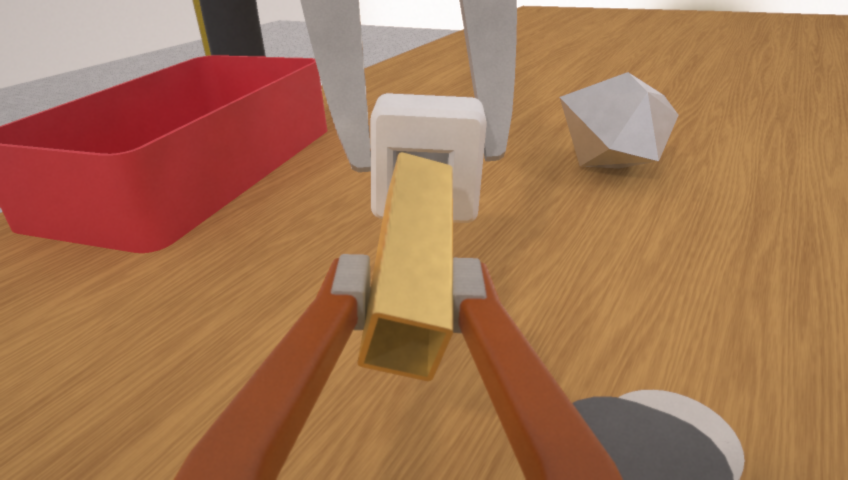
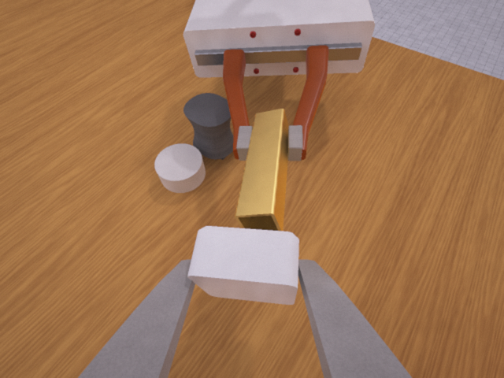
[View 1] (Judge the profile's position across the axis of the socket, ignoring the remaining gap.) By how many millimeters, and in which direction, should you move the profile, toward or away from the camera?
3.5 mm away from the camera
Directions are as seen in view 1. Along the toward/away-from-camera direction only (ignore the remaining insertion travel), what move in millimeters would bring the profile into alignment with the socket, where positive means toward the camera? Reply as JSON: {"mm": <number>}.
{"mm": -3.5}
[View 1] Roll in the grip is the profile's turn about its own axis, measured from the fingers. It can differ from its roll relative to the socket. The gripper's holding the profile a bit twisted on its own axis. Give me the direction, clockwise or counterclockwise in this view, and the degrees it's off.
Clockwise, 13°
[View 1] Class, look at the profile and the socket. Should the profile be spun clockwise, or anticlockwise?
anticlockwise
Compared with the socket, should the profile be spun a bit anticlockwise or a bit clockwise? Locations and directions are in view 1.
anticlockwise
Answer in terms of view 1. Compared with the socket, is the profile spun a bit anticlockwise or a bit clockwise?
clockwise
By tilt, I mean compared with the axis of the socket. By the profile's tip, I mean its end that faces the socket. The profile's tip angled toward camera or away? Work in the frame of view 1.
toward
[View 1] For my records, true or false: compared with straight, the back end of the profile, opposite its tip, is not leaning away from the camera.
False
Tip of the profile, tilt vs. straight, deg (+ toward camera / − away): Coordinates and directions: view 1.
7°
